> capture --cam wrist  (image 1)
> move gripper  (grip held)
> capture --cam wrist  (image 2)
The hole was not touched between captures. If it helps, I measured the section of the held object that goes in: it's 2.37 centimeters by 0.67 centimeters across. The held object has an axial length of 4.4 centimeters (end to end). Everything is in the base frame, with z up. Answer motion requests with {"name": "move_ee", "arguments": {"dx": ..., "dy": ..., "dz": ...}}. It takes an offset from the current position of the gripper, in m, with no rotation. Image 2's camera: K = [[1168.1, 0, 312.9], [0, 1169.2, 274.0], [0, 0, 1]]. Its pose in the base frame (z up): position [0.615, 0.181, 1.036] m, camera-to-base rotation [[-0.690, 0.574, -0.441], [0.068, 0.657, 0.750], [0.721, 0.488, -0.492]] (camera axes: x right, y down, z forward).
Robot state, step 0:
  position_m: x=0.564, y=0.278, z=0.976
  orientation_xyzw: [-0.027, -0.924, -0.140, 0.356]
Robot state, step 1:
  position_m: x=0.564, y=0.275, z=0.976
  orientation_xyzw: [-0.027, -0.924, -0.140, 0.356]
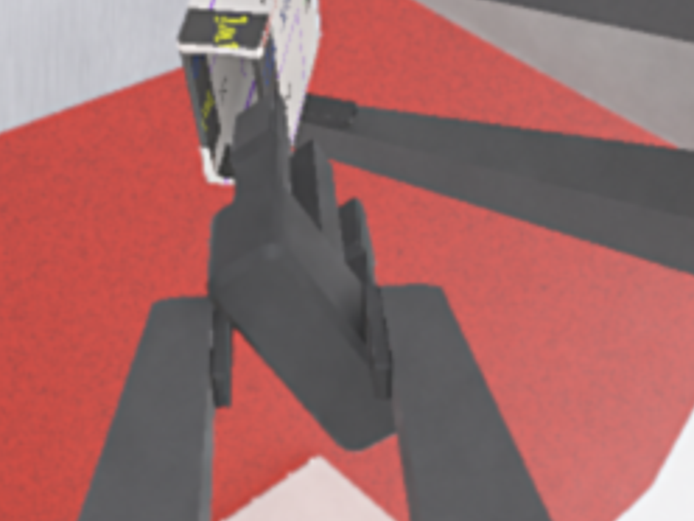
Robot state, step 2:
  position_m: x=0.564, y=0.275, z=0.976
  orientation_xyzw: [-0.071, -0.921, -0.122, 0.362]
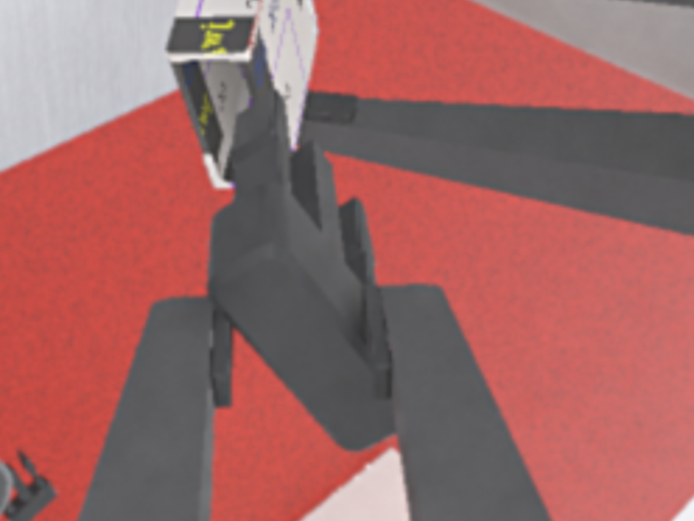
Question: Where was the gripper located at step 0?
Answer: x=0.564, y=0.278, z=0.976
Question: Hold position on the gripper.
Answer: {"name": "move_ee", "arguments": {"dx": 0.000, "dy": 0.000, "dz": 0.000}}
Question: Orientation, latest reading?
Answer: [-0.071, -0.921, -0.122, 0.362]
